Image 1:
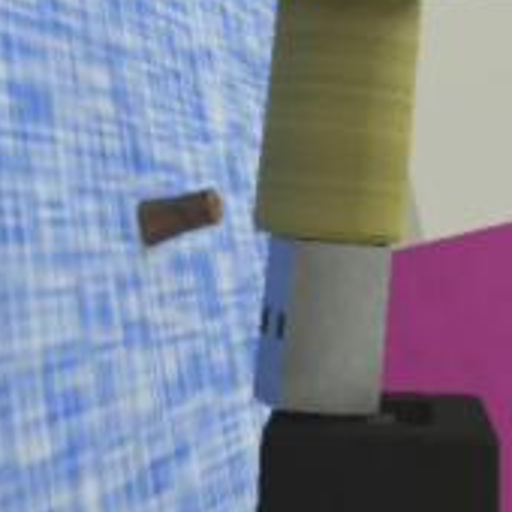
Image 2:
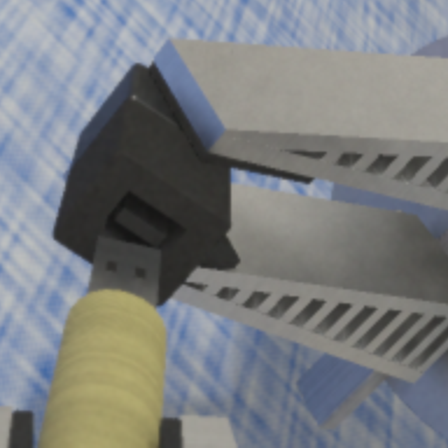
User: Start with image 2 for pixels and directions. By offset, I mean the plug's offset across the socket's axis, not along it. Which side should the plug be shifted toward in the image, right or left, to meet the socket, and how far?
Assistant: Right, 1 mm
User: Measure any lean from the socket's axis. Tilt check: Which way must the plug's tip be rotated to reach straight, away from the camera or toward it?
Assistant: The tip must be rotated 4° toward the camera.
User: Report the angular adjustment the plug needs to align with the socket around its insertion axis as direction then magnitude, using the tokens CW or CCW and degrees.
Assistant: CW 25
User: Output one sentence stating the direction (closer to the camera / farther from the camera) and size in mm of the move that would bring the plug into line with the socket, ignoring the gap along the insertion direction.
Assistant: Move it 5 mm closer to the camera.
